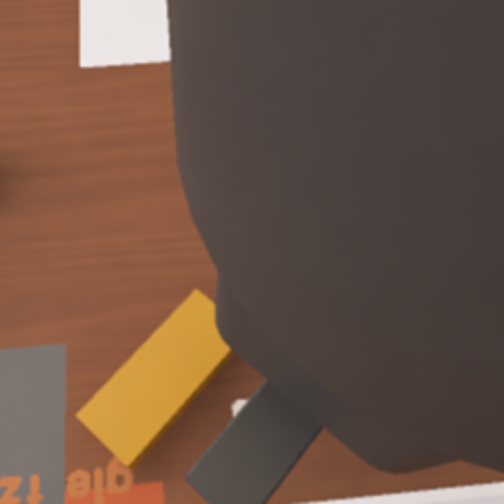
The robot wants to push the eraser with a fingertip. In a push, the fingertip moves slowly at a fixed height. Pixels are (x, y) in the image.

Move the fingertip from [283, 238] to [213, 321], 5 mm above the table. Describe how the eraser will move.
It slides along with almost no turn.
